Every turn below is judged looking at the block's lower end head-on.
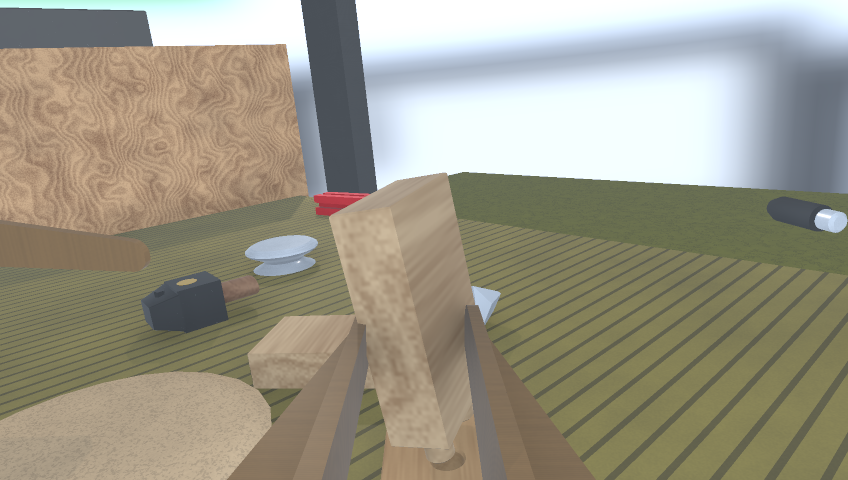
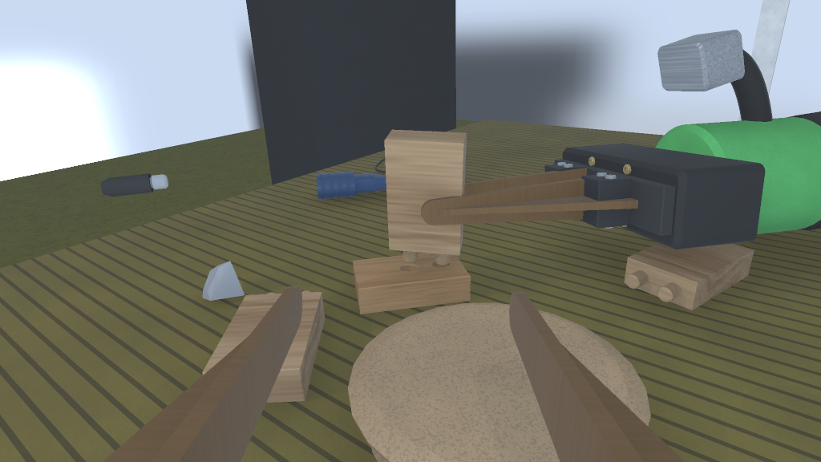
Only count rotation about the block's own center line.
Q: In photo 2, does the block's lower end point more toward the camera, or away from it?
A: Away
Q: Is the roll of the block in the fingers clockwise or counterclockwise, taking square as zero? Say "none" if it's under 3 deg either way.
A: Counterclockwise
